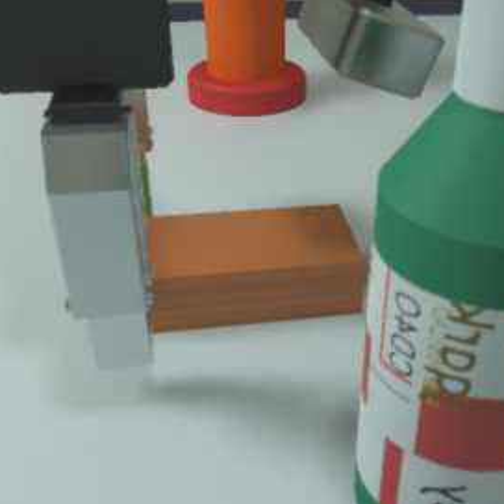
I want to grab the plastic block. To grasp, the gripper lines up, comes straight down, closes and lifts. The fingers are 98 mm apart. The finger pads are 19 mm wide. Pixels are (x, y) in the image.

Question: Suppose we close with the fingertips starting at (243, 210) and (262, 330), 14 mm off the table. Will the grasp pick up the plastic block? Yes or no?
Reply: Yes
